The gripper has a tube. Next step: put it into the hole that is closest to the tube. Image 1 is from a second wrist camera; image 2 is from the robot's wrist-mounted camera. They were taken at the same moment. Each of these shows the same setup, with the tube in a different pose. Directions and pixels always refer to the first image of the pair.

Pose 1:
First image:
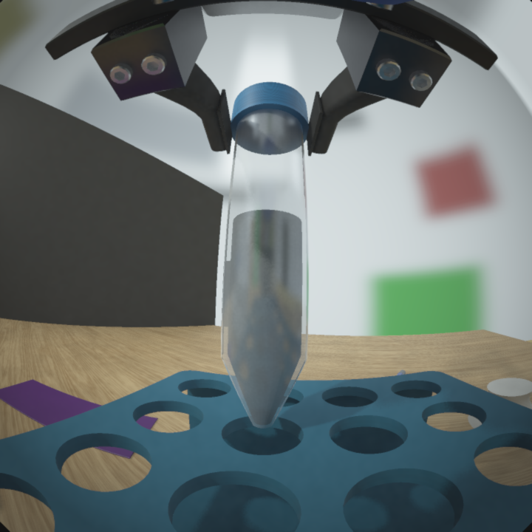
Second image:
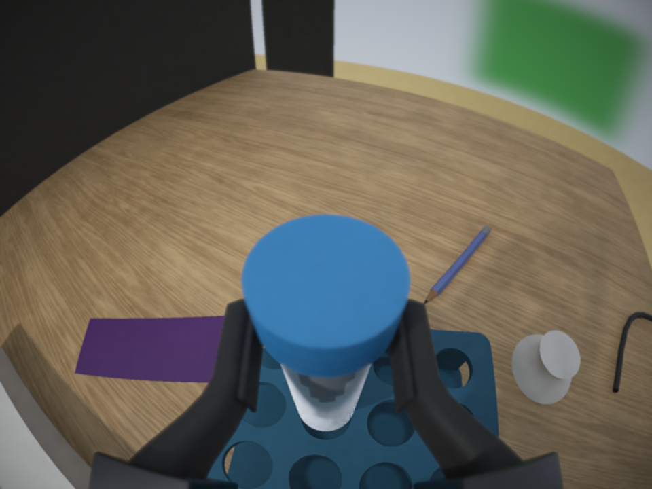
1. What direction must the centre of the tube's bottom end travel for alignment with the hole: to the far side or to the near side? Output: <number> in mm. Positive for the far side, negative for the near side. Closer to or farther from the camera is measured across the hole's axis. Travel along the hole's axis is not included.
-0.2
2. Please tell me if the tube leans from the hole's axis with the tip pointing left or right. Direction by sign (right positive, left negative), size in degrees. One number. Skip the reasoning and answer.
0
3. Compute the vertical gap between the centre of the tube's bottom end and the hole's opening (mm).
3.4

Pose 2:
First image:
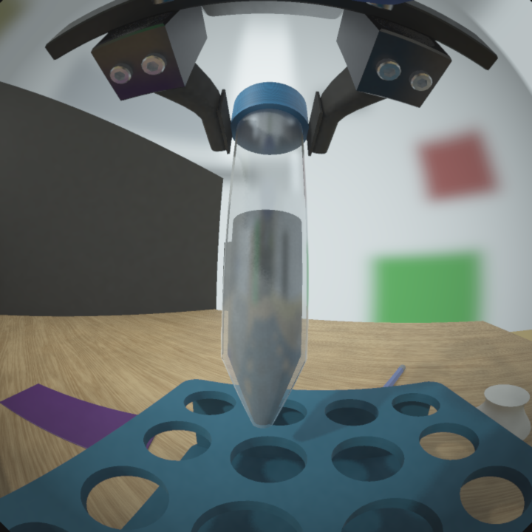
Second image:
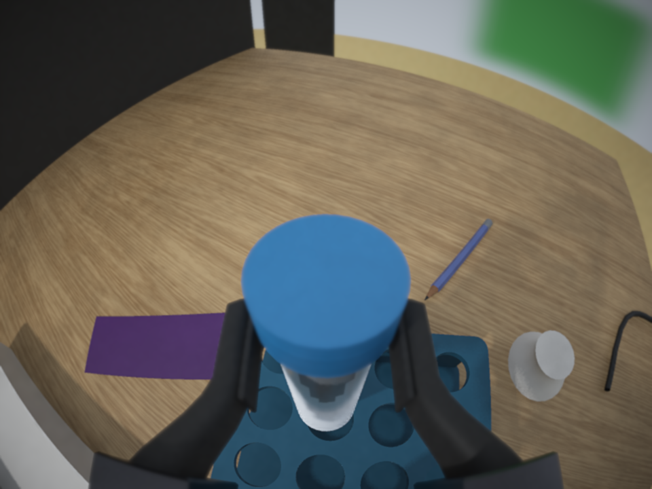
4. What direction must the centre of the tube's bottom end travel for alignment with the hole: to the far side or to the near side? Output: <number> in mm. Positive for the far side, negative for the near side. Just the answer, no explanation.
-0.4
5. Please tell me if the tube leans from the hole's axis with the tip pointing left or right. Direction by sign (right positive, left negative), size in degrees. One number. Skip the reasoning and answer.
0
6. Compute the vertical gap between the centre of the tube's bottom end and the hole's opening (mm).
14.3
